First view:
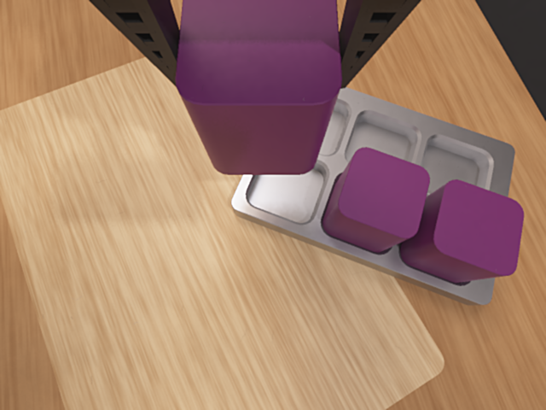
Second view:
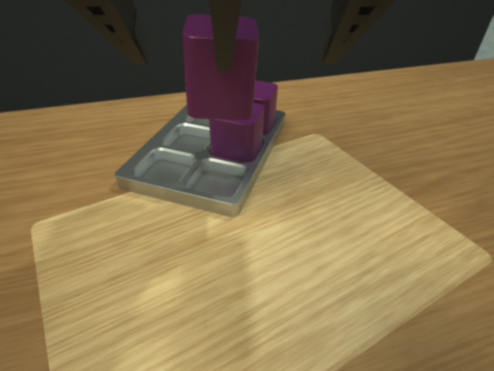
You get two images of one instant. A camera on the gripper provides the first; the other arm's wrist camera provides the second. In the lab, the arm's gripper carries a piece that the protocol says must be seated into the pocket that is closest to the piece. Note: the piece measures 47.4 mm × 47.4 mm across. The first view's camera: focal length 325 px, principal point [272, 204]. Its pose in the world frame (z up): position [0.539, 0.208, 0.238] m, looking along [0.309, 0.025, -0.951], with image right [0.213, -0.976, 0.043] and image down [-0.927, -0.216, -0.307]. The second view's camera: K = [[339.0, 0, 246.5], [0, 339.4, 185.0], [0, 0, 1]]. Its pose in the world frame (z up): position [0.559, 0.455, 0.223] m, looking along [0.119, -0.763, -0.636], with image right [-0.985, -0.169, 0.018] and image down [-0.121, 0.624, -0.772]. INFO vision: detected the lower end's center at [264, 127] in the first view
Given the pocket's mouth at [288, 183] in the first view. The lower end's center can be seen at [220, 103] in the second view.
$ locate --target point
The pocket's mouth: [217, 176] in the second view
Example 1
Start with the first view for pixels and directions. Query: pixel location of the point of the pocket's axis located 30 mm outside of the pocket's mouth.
[292, 165]

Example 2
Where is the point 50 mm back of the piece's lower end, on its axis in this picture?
[259, 47]

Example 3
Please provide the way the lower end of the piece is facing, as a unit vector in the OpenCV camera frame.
[0.00, 0.26, 0.96]

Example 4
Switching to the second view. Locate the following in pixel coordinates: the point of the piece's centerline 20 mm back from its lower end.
[220, 78]

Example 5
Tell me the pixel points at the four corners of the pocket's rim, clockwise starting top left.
[204, 157], [248, 167], [231, 197], [183, 185]

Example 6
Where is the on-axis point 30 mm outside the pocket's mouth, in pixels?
[215, 150]

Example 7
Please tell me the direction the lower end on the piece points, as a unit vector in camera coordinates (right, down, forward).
[-0.07, 0.74, 0.67]

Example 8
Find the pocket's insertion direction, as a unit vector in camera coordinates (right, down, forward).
[-0.02, 0.77, 0.64]

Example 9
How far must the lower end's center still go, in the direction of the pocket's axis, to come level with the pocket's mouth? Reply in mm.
84.6 mm

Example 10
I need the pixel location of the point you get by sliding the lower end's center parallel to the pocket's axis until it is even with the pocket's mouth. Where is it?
[223, 188]

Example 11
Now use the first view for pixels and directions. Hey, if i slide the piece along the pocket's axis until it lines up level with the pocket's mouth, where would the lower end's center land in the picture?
[262, 191]

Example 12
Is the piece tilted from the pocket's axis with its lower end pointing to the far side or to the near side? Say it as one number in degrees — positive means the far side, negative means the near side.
3

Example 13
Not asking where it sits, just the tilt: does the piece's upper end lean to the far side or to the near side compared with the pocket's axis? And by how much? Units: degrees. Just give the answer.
Near side, 3 degrees

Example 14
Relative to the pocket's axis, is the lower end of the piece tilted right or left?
Right

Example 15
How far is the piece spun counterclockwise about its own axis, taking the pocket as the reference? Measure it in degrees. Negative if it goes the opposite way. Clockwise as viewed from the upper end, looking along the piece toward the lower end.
21

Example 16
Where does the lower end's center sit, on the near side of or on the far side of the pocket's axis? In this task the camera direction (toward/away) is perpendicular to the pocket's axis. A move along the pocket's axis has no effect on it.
Near side

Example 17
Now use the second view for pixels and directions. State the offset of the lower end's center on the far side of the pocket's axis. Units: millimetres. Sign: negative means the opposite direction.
-18.8
